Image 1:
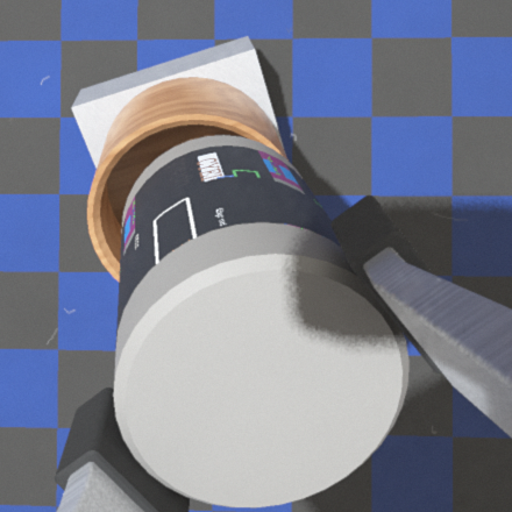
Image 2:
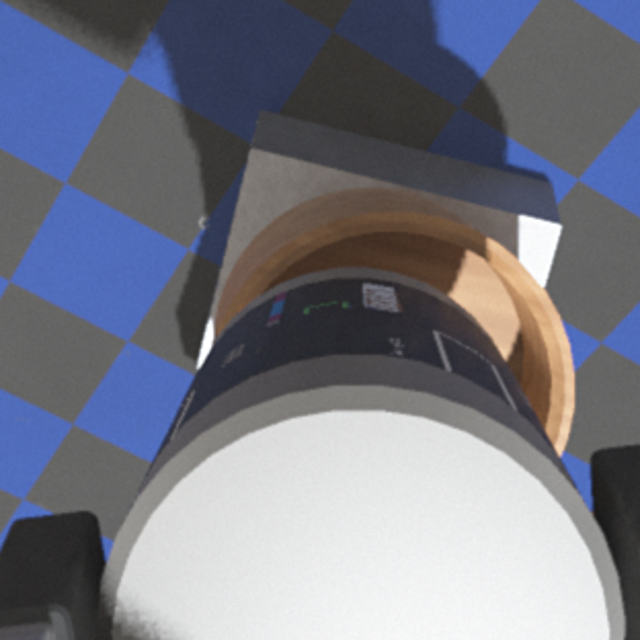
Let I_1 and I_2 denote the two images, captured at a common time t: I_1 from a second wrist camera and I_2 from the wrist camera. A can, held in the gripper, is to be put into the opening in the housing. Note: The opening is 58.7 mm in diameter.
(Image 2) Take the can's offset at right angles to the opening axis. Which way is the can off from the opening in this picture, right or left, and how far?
Left, 8 mm

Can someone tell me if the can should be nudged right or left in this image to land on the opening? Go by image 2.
It should be nudged right.

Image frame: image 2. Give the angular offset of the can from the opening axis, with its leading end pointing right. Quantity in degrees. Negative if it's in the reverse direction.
4

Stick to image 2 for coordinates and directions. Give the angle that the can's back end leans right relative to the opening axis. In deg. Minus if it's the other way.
-4
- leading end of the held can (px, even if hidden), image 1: (218, 225)
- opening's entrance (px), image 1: (195, 217)
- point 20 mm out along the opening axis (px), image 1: (197, 247)
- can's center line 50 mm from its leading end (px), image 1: (244, 315)
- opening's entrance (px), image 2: (390, 396)
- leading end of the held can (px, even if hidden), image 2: (353, 429)
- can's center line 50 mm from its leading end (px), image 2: (356, 544)
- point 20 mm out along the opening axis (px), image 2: (403, 428)
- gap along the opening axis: 17 mm
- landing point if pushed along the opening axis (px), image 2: (346, 402)
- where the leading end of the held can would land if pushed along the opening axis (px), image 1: (215, 202)
